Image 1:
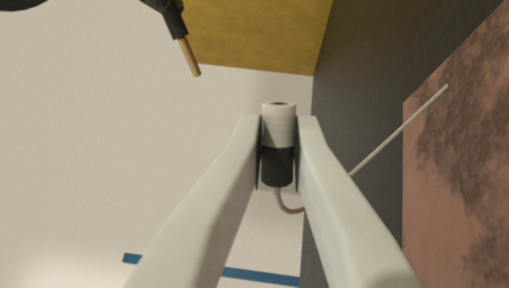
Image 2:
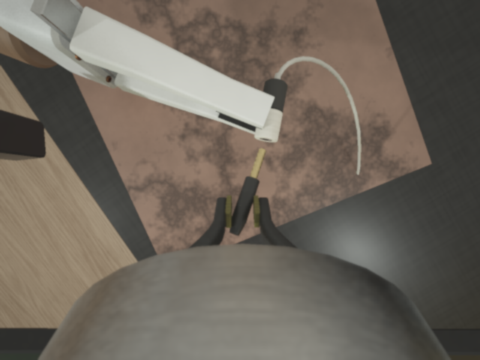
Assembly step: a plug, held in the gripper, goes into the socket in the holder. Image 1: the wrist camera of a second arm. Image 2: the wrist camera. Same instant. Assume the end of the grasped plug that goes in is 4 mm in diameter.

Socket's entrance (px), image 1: (279, 103)
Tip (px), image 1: (198, 76)
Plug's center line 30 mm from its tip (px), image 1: (169, 9)
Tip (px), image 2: (262, 149)
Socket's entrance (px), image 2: (265, 139)
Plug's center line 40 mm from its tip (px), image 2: (238, 220)
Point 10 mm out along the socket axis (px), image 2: (263, 154)
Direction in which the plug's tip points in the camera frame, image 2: [0.32, -0.88, 0.34]
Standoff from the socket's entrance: 0.0122 m
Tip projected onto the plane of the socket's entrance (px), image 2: (267, 127)
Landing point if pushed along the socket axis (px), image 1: (198, 103)
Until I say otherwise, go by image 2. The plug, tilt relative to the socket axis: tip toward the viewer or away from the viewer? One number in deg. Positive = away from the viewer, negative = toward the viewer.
21
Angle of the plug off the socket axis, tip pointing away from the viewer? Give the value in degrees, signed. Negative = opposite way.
21
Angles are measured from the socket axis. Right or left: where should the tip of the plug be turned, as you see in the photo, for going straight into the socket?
left
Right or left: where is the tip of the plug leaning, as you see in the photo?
right
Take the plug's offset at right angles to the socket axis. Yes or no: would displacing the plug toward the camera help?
No
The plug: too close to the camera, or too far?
Too close
